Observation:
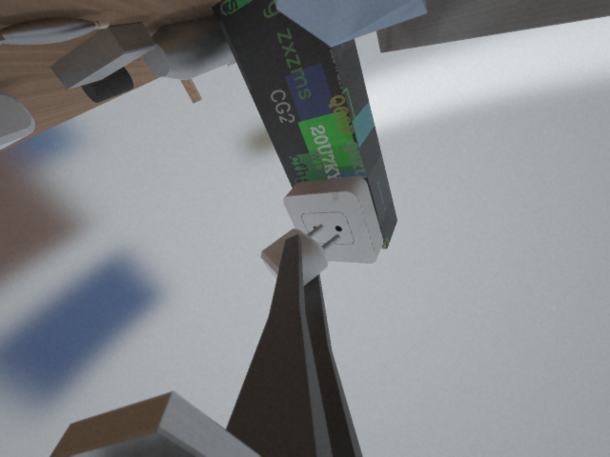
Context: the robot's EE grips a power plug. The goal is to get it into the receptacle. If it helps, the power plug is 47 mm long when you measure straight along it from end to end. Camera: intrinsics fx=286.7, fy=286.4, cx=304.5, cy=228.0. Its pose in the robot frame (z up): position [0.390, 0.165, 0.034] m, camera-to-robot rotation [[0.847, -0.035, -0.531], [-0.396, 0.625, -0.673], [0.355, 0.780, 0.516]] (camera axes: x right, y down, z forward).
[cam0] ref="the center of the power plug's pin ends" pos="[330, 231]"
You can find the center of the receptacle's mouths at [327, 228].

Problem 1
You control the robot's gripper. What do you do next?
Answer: Swing the power plug's rear end 21 degrees to the right and 23 degrees toward the viewer, pivoting on its tip. Twist it 2 degrees anticlockwise, as seen from its rear end. Move the power plug 2.9 mm to the left and 17.7 mm away from the viewer. Then push it straight in.

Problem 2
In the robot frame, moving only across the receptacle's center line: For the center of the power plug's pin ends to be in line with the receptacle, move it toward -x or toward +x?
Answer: -x

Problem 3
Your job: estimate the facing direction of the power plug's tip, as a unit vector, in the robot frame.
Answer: [0.54, -0.84, -0.03]

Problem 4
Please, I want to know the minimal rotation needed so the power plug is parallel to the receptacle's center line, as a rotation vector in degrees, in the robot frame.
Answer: [-2, 0, -30]

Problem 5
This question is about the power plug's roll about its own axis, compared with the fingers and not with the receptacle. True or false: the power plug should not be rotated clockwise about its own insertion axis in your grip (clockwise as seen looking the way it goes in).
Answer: True

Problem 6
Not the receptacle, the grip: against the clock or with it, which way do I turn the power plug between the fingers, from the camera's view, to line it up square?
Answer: against

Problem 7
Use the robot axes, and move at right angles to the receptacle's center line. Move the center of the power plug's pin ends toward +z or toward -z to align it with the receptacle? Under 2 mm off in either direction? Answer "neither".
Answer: +z

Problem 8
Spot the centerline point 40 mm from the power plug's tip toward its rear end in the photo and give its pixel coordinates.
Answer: [282, 267]

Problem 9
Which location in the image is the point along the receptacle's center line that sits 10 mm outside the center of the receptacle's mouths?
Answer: [322, 237]

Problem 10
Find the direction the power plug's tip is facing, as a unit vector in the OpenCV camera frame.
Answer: [0.78, -0.57, 0.26]

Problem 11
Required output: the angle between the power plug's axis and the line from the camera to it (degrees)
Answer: 71 degrees

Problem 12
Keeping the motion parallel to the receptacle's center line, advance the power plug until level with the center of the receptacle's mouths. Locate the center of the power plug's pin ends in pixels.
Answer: [339, 216]

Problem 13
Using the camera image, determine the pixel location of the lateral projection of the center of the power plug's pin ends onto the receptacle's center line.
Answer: [318, 243]
